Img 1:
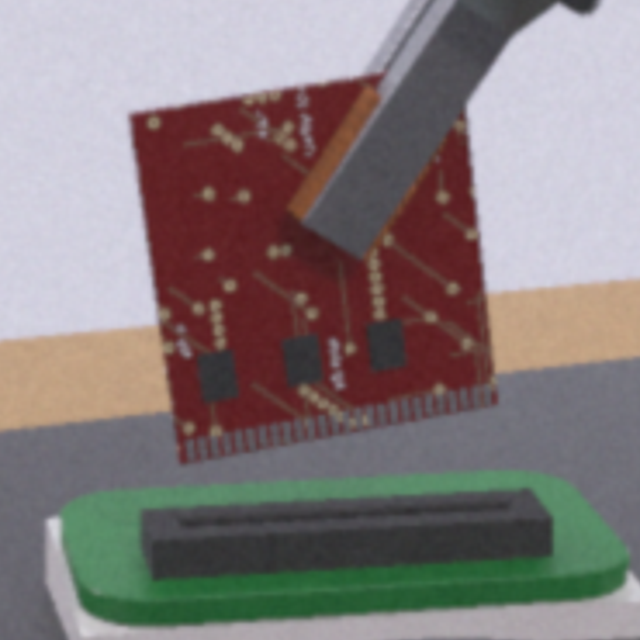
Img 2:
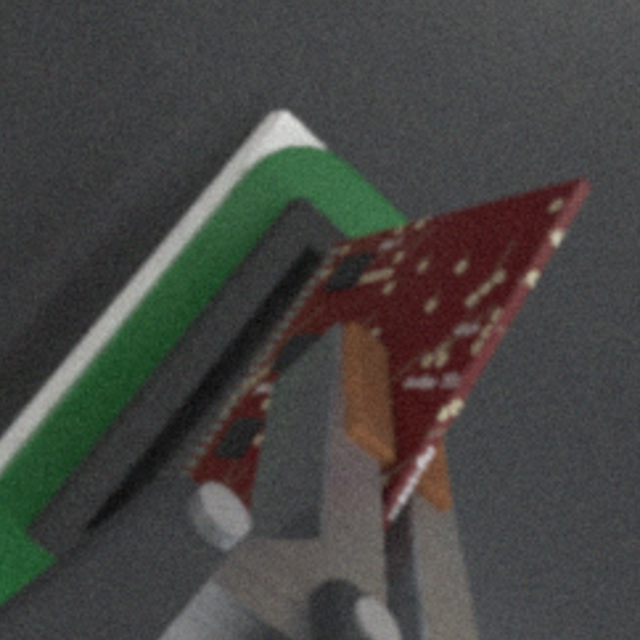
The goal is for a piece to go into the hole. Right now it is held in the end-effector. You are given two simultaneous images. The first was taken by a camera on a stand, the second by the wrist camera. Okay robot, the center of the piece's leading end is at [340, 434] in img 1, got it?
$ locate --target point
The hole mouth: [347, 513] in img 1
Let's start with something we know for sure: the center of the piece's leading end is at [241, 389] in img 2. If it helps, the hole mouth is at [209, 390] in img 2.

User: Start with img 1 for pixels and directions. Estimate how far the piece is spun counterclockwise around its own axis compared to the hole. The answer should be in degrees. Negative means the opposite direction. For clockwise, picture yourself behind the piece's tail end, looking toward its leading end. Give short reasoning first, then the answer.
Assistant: Across its leading end, its midline runs from [183, 463] to [493, 405]
Matched to the hole, that would run from [183, 462] to [494, 406]
So it's rolled about 2° counterclockwise
So: 2
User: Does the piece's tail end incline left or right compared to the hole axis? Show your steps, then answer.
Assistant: Leading end at [340, 434]
50 mm back along its center line: [302, 135]
If it were straight, that would be at [345, 132]
The difference has a component of 43.4 px left
At about 6.35 px/mm, that's 43.4 / 6.35 = 6.8 mm
Its tail end leans asin(6.8 / 50) = 8° that way, so its leading end points right
So: Left
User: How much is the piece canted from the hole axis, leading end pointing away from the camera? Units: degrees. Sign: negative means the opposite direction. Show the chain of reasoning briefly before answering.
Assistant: If it were straight, the piece would be seen about 72° from end-on
It's seen about 71° from end-on
Its tail end leans 72 - 71 = 1° toward the camera, so its leading end points away from the camera
So: 1
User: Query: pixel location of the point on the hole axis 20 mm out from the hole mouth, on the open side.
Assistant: [349, 397]
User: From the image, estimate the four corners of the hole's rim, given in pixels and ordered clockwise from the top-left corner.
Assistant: [177, 518], [507, 500], [513, 508], [181, 526]
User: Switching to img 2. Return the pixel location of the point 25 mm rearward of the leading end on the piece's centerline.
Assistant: [320, 386]
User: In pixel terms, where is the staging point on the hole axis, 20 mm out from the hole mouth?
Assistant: [249, 401]
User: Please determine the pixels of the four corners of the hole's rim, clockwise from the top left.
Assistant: [308, 244], [326, 260], [103, 545], [83, 530]
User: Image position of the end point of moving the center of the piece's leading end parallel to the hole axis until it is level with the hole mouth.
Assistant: [214, 382]
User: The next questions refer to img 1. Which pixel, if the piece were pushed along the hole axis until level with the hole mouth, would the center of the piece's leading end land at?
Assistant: [338, 514]
